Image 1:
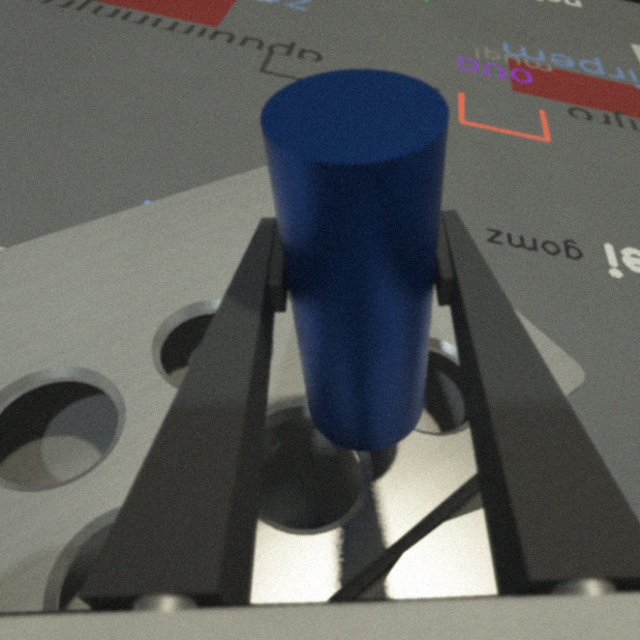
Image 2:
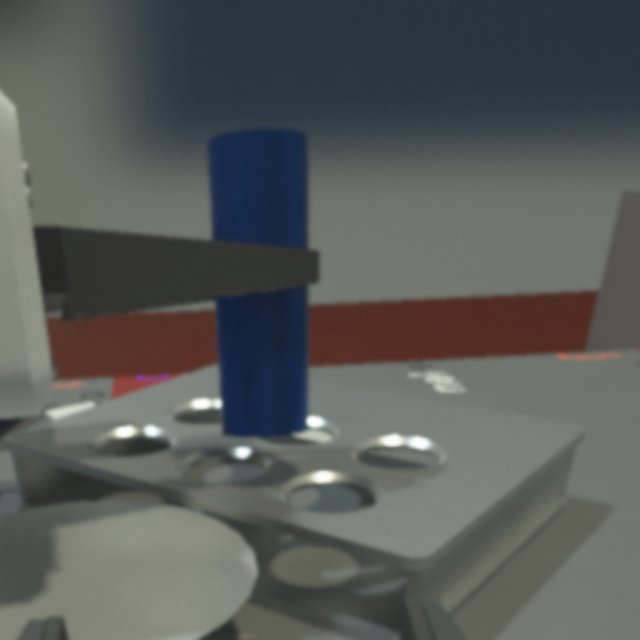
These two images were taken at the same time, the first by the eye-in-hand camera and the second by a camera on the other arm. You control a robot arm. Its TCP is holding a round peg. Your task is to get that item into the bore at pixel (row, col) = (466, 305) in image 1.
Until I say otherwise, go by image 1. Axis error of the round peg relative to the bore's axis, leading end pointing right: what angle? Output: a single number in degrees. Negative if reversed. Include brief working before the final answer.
Leading end at (365, 398)
50 mm back along its center line: (359, 240)
If it were straight, that would be at (414, 247)
The difference has a component of 54.6 px left
At about 5.64 px/mm, that's 54.6 / 5.64 = 9.7 mm
Its upper end leans asin(9.7 / 50) = 11° that way, so its leading end points right
Answer: 11
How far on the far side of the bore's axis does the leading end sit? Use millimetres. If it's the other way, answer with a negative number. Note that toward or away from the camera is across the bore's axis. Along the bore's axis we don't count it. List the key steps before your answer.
Image 1: leading end at (365, 398), bore at (305, 466)
Image 2: leading end at (265, 431), bore at (223, 464)
Let g be the gap along the axis, d the offset away from image 1's camera, and s the offset to the right in image 1
s ≈ 9.7 mm
In image 1 it looks 17.7 mm out along the axis: 0.44 g + 0.9 d - 0.07 s = 17.7
In image 2 it looks 9.5 mm out along the axis: 0.94 g - 0.01 d - 0.34 s = 9.5
Solving: g = 13.8 mm, d = 13.7 mm
Answer: 13.7
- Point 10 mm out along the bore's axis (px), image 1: (310, 446)
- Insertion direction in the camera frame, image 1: [-0.16, 0.68, 0.72]
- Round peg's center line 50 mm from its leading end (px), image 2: (260, 247)
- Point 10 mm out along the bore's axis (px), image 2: (222, 434)
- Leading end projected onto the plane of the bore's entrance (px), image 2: (265, 474)
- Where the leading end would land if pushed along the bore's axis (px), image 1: (356, 427)
